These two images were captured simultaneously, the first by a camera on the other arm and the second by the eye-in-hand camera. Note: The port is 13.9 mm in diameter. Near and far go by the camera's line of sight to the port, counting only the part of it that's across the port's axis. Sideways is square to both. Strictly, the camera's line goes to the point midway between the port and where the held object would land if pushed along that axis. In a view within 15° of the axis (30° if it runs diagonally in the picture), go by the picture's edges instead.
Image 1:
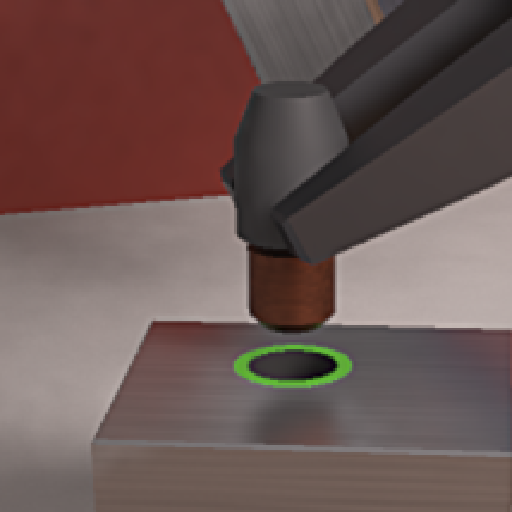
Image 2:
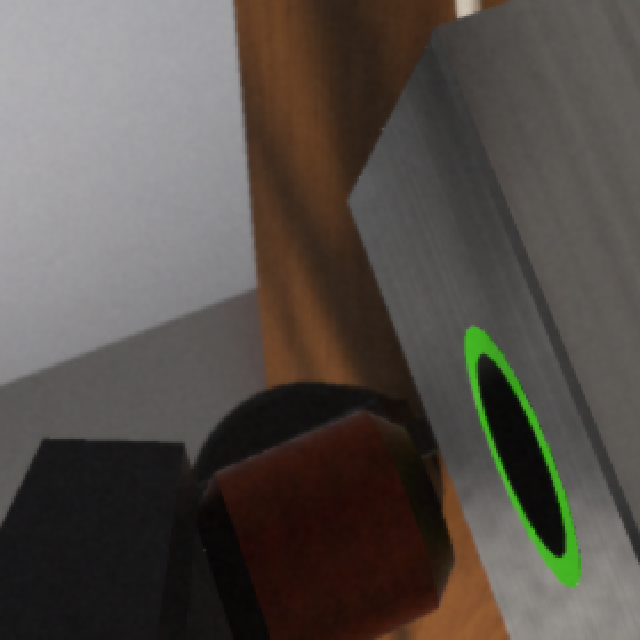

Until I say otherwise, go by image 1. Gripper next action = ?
It's lined up and straight, so guide it straight in.
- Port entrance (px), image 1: (292, 365)
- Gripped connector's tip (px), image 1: (292, 323)
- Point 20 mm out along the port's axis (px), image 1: (291, 236)
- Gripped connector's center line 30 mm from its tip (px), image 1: (290, 122)
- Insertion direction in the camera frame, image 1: [0.00, 0.89, 0.45]
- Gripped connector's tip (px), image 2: (426, 495)
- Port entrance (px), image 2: (519, 453)
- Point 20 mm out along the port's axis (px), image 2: (228, 584)
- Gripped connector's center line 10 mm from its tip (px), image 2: (279, 562)
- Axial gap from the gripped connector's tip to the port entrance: 6.7 mm
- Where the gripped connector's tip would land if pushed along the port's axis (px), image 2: (519, 453)
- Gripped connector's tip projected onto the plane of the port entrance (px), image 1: (292, 365)
